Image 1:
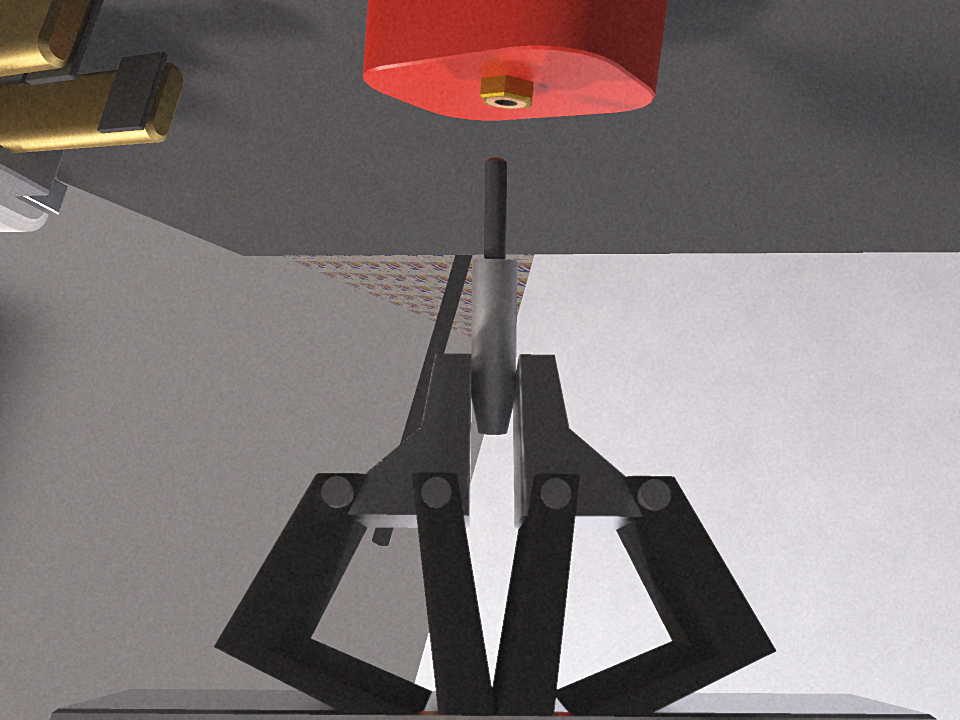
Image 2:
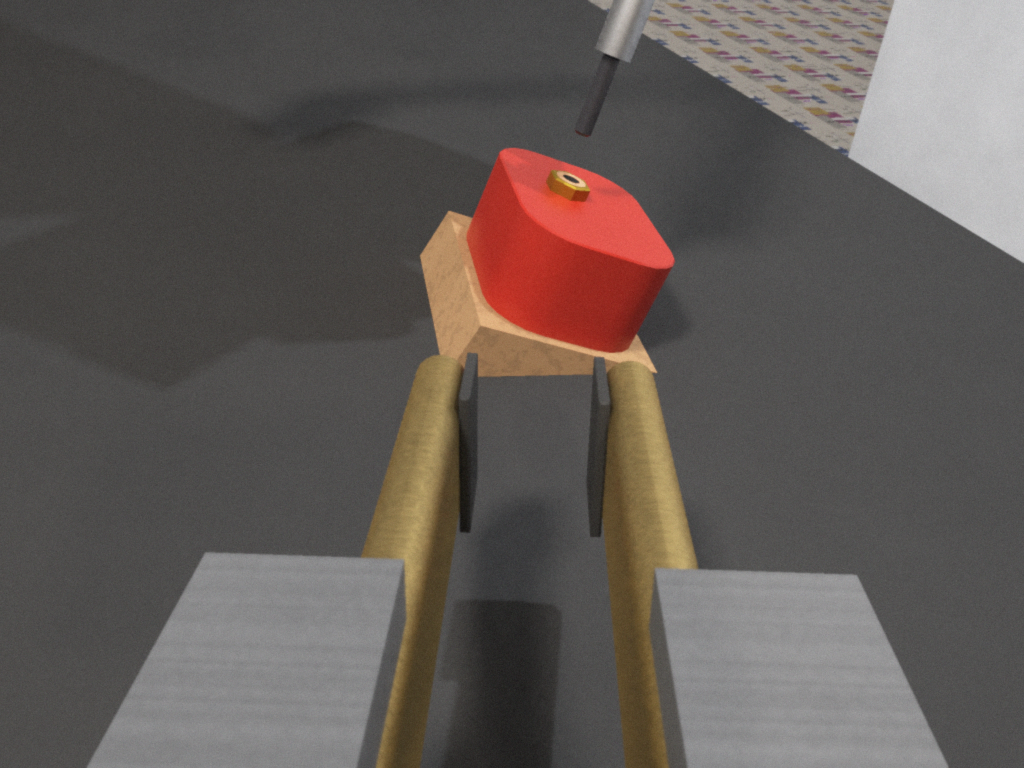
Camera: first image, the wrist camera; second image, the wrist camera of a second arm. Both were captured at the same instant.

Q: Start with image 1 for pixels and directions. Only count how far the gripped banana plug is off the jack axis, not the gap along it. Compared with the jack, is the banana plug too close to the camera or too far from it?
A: Too close
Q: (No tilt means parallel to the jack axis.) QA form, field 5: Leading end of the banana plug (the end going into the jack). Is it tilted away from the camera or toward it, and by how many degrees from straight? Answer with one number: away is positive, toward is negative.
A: 4.4°
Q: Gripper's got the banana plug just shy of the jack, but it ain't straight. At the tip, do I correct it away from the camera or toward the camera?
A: Toward
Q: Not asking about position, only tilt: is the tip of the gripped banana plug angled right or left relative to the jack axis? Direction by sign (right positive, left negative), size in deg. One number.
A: -5.1
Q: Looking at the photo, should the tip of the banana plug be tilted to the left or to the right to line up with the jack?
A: To the right.
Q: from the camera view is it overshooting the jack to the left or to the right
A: to the left
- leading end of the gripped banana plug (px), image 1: (496, 159)
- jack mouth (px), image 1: (506, 102)
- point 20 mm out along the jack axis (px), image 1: (494, 216)
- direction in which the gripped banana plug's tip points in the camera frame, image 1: [0.01, -1.00, -0.07]
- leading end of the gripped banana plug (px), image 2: (581, 134)
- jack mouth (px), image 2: (571, 179)
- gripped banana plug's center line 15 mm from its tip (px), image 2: (607, 68)
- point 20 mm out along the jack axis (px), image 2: (608, 97)
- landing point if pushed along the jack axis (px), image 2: (563, 175)
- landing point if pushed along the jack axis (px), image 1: (502, 99)
